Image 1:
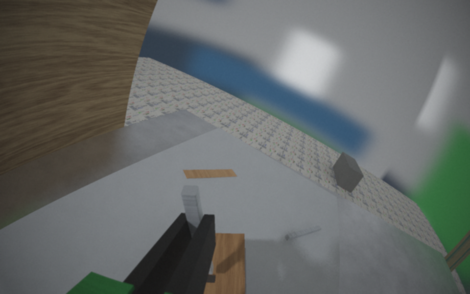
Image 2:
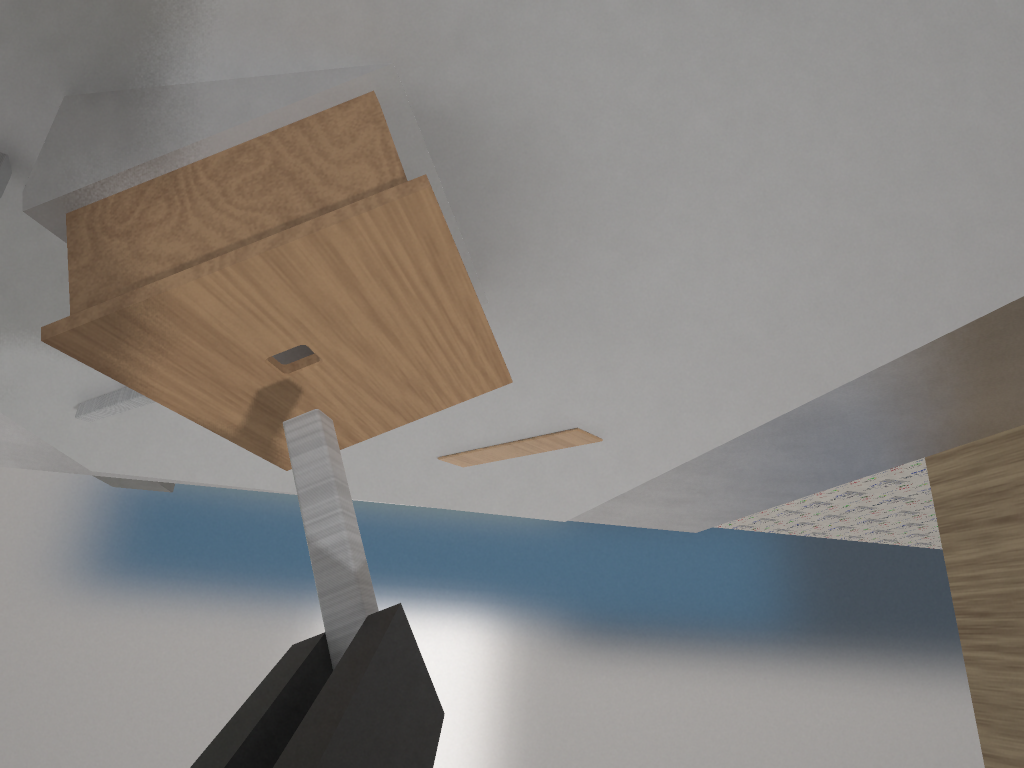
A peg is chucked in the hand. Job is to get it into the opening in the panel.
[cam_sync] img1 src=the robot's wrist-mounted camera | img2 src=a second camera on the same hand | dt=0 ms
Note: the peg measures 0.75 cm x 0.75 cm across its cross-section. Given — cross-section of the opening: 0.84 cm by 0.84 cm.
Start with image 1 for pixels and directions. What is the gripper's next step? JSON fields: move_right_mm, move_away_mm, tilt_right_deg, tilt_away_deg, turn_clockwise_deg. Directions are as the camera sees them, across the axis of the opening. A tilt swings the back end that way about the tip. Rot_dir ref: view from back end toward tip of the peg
{"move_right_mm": -0.1, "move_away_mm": -0.2, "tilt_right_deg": 0, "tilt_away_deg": 0, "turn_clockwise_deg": 0}
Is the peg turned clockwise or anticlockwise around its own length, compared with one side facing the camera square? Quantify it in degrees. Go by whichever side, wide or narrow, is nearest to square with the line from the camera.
Hard to tell from this view: probably between 44.0° clockwise and 14.0° clockwise. A closer look or another angle would help.
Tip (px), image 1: [208, 269]
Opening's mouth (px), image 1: [210, 277]
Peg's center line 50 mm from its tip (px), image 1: [197, 229]
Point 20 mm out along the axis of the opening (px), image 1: [207, 266]
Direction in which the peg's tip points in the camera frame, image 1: [0.00, 0.90, 0.44]
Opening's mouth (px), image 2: [294, 361]
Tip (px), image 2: [308, 421]
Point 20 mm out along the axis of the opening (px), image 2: [313, 447]
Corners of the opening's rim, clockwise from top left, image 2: [265, 360], [304, 344], [322, 362], [285, 376]
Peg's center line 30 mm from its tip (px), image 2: [341, 570]
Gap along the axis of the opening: 14.1 mm
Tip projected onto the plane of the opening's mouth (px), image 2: [295, 361]
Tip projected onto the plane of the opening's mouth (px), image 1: [210, 277]
